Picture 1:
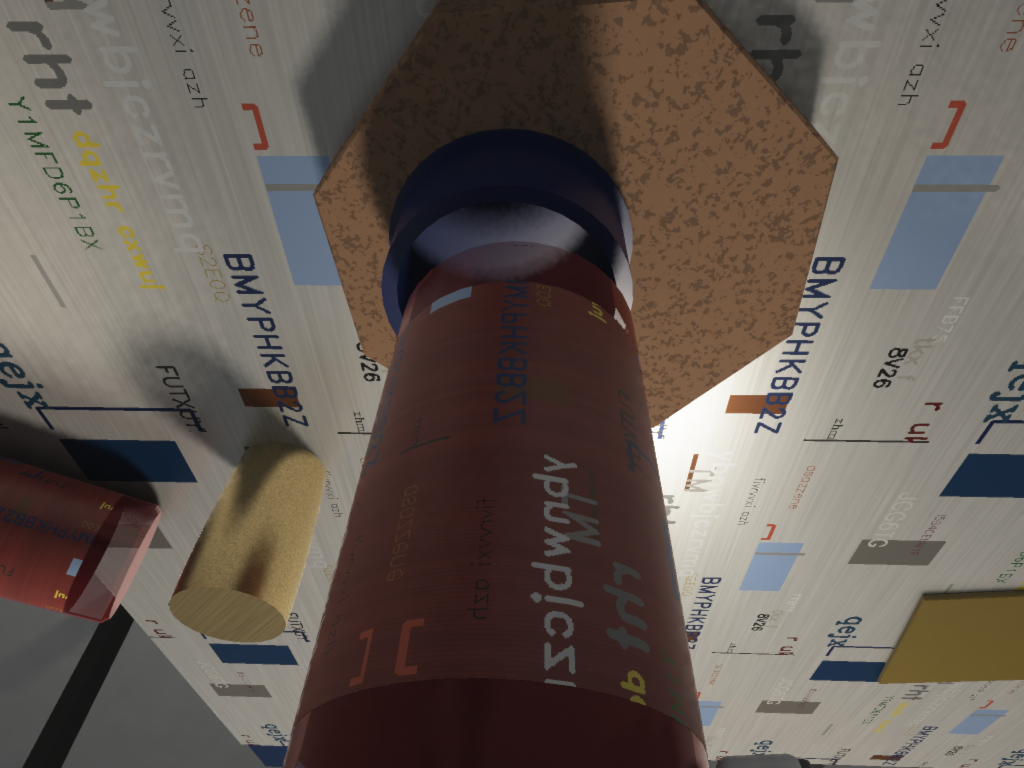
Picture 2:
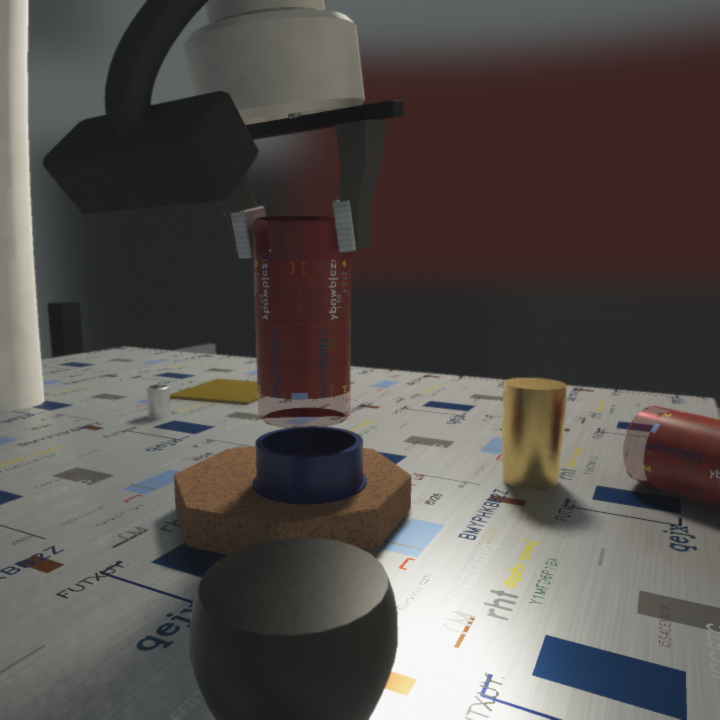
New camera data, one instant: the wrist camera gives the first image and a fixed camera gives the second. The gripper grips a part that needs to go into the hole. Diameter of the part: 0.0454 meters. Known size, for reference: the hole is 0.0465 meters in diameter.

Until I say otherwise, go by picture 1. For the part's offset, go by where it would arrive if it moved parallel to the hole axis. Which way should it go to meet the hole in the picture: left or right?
Left
